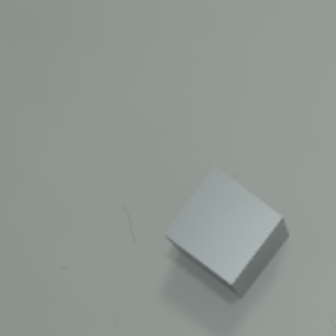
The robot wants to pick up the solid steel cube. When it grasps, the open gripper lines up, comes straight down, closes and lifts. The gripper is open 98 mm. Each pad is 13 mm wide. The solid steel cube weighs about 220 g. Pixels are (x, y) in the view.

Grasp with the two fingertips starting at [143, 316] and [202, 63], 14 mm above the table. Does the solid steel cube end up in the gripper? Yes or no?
No
